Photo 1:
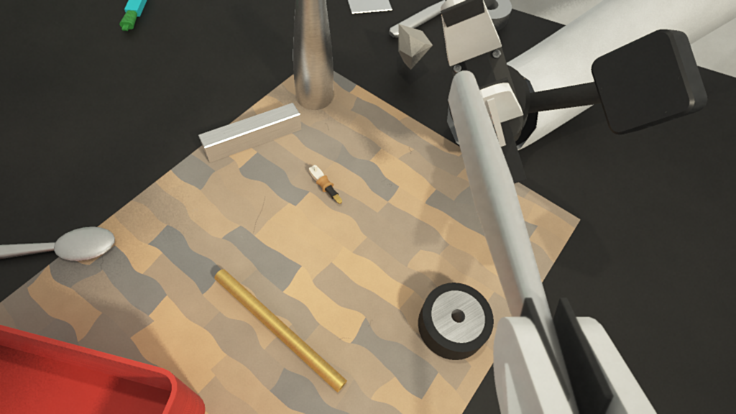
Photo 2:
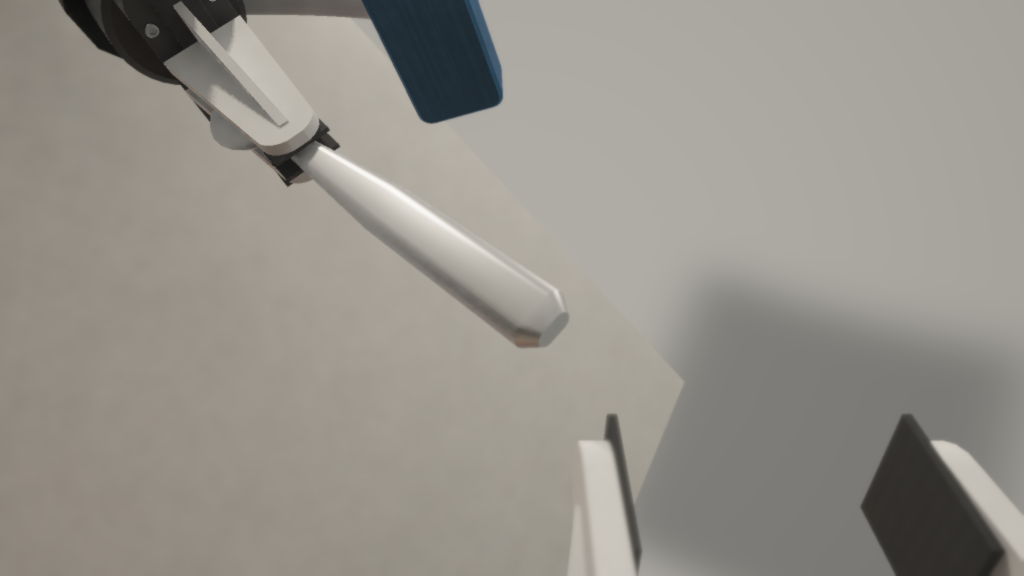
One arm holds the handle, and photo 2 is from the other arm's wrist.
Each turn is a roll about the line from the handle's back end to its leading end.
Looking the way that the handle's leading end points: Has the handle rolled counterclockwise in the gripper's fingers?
no

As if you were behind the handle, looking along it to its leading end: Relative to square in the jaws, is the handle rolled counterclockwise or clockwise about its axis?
clockwise

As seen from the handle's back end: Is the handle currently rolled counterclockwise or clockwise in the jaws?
clockwise

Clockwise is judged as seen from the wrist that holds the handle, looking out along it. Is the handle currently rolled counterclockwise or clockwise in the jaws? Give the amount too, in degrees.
clockwise, 6.6°
